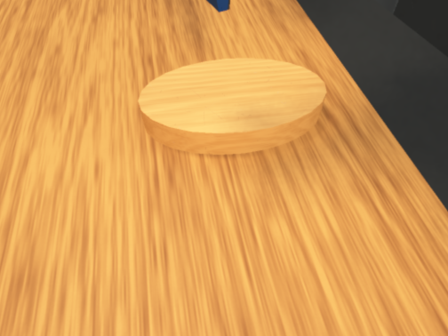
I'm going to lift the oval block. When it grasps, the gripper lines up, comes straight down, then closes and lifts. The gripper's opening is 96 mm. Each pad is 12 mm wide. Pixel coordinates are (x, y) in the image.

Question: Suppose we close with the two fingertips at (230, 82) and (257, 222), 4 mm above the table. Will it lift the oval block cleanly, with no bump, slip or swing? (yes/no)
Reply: no
